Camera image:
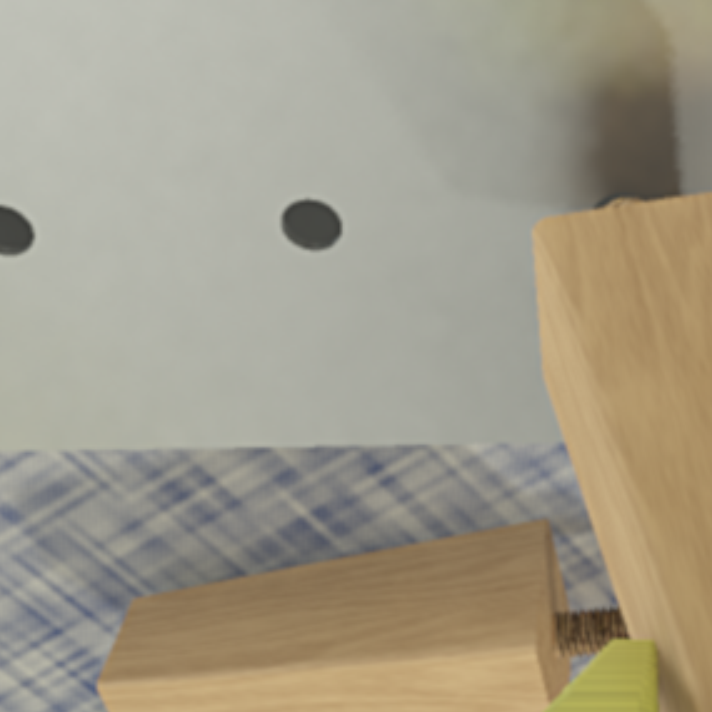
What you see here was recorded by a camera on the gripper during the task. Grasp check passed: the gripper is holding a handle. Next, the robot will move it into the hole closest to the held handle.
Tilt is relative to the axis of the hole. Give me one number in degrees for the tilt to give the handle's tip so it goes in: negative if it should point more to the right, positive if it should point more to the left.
-13.2°
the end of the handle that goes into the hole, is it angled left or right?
left
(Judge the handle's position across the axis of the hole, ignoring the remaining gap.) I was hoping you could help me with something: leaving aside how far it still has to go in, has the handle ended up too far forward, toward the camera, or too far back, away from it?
forward
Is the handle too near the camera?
Yes
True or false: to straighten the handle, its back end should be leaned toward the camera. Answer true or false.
true
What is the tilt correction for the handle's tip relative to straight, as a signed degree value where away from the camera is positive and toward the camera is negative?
+5.6°
